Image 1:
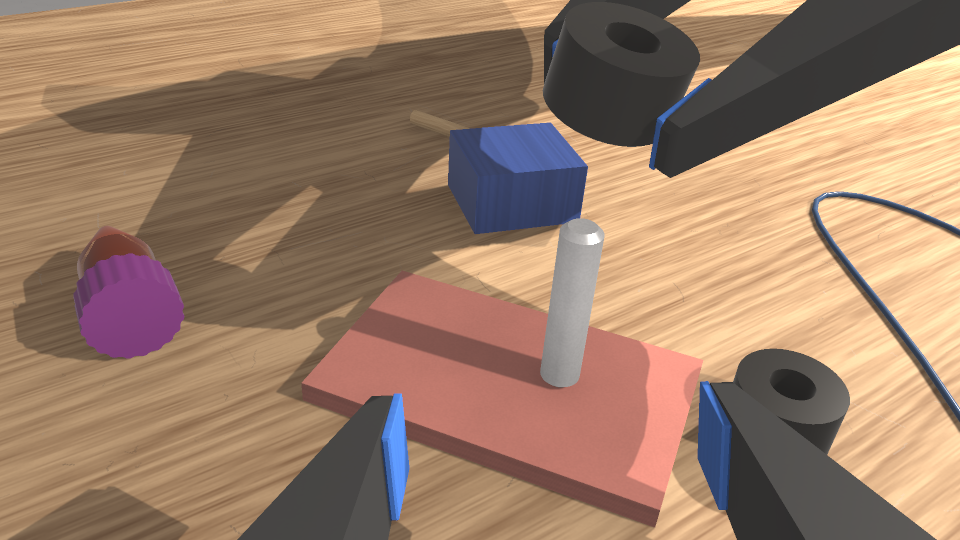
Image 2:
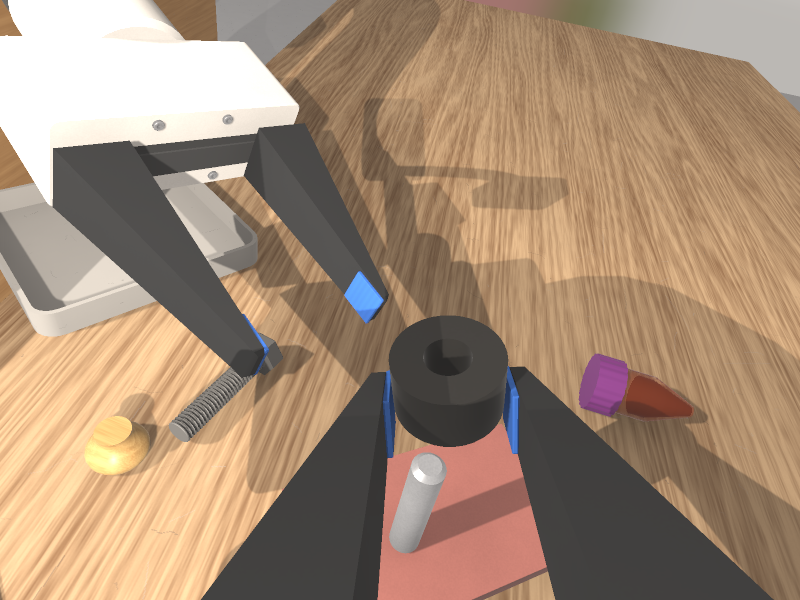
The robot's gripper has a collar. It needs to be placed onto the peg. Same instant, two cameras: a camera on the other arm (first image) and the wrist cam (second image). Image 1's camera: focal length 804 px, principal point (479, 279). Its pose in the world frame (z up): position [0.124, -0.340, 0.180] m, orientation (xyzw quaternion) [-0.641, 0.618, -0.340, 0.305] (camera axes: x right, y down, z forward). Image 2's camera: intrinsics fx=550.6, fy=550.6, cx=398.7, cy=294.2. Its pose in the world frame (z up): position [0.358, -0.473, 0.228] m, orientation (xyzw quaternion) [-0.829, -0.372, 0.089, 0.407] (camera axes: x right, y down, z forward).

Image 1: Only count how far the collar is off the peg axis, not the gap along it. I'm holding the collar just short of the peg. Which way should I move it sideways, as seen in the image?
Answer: Left.
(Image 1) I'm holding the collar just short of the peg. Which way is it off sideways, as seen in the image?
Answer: Right.
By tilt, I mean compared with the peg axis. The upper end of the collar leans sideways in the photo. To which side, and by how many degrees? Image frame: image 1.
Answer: Right, 11°
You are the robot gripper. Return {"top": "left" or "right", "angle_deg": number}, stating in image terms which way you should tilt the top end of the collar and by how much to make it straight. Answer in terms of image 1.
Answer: {"top": "left", "angle_deg": 11}
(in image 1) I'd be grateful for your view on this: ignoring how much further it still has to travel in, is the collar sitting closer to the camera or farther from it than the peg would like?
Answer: closer
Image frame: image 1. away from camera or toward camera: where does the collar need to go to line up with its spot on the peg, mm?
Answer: away from camera, 0.9 mm
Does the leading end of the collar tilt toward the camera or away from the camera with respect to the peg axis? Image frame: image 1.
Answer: away
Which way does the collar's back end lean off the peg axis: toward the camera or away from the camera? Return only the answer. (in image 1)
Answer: toward
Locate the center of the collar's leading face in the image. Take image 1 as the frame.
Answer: (605, 107)
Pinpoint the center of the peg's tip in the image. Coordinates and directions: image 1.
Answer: (583, 226)
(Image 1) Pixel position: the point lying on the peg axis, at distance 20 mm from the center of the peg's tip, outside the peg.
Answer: (593, 161)
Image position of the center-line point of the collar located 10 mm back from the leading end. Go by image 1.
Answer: (619, 72)
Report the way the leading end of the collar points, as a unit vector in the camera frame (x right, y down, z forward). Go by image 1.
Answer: [-0.22, 0.69, 0.69]
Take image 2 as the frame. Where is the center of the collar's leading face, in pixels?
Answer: (448, 399)
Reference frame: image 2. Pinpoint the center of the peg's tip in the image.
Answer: (430, 465)
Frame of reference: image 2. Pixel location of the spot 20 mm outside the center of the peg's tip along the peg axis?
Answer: (442, 431)
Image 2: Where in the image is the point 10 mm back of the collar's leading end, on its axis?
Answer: (448, 378)
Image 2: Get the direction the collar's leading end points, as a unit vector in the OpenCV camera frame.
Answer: [0.07, 0.74, 0.67]
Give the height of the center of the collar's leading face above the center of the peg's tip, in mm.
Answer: 35.6
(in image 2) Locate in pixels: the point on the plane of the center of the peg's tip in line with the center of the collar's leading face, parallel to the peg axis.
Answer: (426, 464)
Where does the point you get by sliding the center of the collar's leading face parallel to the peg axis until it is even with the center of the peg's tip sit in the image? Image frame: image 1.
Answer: (586, 228)
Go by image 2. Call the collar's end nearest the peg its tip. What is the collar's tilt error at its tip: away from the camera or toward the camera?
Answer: The tip is off by 5° away from the camera.
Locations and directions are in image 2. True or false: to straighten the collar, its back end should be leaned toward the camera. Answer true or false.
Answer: false
